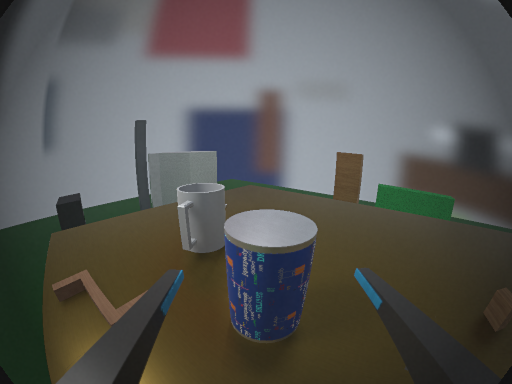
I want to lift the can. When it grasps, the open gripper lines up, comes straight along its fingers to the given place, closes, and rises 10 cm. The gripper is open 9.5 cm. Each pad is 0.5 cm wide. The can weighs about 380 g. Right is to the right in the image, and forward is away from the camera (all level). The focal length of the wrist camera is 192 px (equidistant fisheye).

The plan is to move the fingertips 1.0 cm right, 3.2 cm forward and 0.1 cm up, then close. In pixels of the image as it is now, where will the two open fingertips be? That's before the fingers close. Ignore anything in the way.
[213, 245] and [348, 243]

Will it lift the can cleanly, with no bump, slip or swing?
No

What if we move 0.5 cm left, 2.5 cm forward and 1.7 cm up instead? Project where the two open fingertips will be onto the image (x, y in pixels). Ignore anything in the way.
[184, 226] and [336, 228]

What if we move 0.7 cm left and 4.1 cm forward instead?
[193, 239] and [323, 240]
